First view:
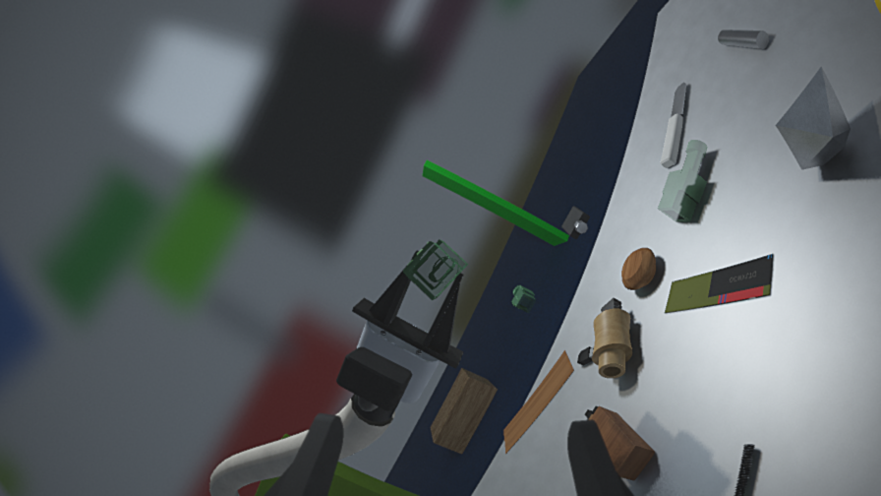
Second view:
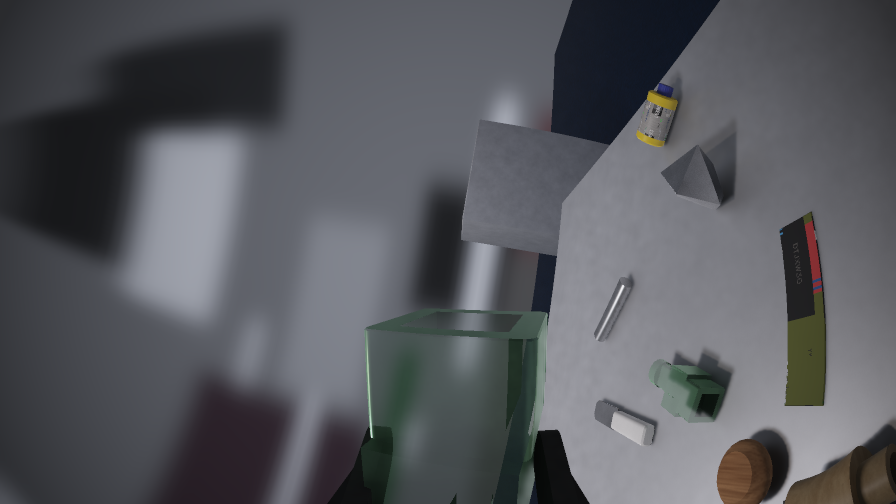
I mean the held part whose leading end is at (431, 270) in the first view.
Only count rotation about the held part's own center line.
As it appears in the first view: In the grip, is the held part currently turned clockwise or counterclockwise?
Clockwise
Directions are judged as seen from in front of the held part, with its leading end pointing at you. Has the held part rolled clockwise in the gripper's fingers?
Yes
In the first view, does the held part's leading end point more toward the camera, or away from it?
Toward
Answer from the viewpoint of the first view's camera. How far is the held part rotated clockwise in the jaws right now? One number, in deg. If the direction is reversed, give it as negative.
15.5
